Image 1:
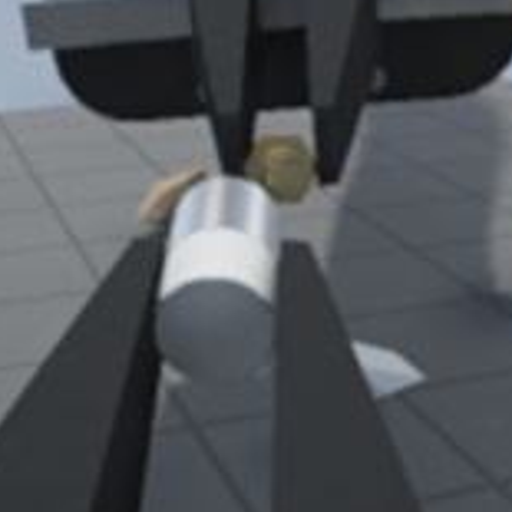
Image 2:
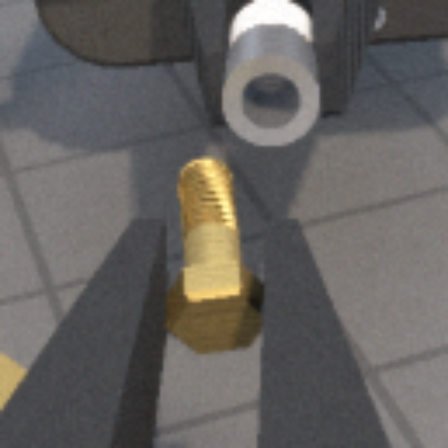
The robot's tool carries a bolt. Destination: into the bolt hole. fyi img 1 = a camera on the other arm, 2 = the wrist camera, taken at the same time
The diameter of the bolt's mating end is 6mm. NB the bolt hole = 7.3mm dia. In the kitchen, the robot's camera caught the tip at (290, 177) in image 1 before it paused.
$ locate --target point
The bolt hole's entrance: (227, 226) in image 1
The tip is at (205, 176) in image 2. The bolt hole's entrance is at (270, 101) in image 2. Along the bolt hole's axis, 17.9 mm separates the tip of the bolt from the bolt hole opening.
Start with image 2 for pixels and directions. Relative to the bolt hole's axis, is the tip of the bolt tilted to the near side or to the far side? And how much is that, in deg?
near side, 18°
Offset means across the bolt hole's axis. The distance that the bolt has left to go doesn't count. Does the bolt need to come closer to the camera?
Yes.
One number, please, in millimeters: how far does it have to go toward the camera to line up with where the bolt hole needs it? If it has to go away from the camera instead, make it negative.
+3 mm
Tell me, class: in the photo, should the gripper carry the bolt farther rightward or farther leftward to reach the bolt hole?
It should carry it farther rightward.
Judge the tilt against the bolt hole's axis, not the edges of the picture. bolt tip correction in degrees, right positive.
8
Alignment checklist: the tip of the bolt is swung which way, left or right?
left
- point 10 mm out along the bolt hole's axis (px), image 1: (231, 191)
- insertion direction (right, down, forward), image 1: [-0.01, 0.45, -0.89]
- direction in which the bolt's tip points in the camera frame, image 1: [0.07, 0.13, -0.99]
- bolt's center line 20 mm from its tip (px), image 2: (217, 314)
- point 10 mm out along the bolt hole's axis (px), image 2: (269, 132)
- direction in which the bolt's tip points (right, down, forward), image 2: [-0.09, -0.73, 0.68]
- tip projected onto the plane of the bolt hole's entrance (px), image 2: (213, 116)
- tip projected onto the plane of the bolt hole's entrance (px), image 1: (290, 237)
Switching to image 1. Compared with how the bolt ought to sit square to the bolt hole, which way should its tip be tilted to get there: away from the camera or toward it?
Away from the camera
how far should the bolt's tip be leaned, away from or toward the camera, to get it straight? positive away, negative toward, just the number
+19°
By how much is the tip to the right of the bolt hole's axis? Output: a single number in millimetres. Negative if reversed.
7
